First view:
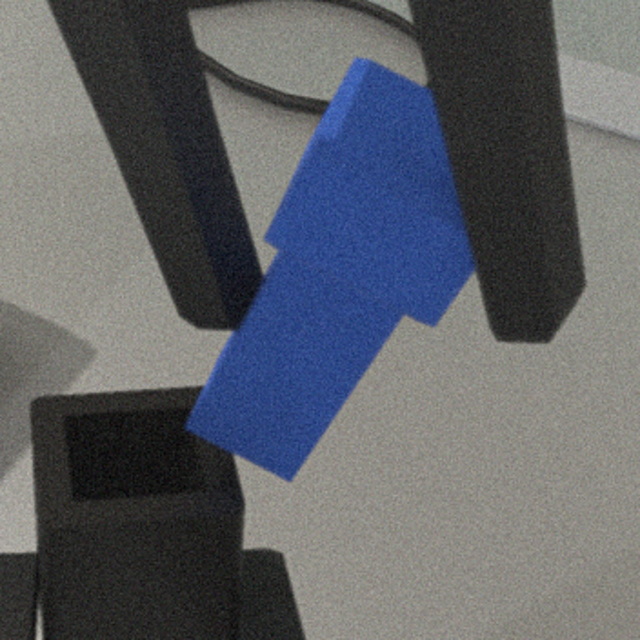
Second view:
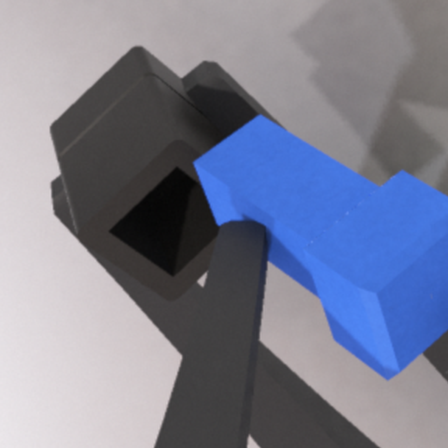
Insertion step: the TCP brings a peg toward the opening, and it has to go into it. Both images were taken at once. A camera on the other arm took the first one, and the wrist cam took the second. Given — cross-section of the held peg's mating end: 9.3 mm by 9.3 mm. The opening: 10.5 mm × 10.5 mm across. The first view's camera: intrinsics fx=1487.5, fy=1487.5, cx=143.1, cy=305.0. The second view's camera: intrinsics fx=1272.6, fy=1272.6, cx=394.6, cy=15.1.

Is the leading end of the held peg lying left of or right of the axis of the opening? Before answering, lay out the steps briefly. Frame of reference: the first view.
Tip at (252, 418), opening at (133, 452)
Gap along the axis ≈ 2.0 mm
Pushed straight in, it lands at (251, 437)
Its miss has a component of 118.0 px right
Scale that way ≈ 12.41 px/mm
Offset = 118.0 / 12.41 = 9.5 mm
Final answer: Right
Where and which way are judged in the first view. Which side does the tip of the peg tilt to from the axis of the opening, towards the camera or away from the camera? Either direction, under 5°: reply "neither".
Away
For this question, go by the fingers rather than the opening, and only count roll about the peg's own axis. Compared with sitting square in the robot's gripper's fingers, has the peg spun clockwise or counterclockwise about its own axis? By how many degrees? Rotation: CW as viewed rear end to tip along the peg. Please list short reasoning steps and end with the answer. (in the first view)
Across its tip, its midline runs from (201, 392) to (304, 445)
Square in the fingers, that would run from (208, 382) to (297, 455)
So it's rolled about 17° counterclockwise
Final answer: Counterclockwise, 17°
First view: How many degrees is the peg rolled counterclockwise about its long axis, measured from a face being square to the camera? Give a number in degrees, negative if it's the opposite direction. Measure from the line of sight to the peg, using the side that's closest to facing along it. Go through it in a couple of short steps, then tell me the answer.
Across its tip, its midline runs from (201, 392) to (304, 445)
Square to the camera, that would run from (203, 388) to (302, 449)
So it's rolled about 6° counterclockwise
Final answer: 6
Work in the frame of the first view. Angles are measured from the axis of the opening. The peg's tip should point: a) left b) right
b
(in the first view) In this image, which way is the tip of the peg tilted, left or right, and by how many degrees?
Left, 19 degrees
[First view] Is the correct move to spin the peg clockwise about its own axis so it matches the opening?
No
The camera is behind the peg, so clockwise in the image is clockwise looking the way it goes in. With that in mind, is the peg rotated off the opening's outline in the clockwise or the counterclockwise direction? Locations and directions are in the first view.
It's rotated off in the clockwise direction.
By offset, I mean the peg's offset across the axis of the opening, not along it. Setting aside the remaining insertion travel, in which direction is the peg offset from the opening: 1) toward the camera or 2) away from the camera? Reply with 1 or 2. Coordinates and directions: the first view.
2
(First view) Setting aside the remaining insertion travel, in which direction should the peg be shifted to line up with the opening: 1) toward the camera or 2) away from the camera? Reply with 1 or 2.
1
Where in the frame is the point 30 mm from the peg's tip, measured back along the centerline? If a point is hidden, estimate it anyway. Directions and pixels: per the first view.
(421, 145)
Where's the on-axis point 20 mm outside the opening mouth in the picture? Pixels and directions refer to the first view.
(133, 242)
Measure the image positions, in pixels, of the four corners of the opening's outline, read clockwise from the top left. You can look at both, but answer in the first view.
(63, 415), (189, 406), (208, 492), (72, 502)
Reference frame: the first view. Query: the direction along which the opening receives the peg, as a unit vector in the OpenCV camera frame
[-0.01, 0.82, 0.58]
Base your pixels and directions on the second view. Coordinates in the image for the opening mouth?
(175, 222)
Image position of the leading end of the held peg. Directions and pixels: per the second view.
(237, 168)
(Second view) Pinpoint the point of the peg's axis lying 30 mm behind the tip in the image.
(424, 293)
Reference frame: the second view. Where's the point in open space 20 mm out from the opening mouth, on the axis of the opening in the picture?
(218, 335)
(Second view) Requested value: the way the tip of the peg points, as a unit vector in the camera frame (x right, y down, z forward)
[-0.67, -0.31, 0.67]
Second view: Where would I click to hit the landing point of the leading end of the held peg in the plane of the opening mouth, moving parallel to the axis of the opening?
(233, 159)
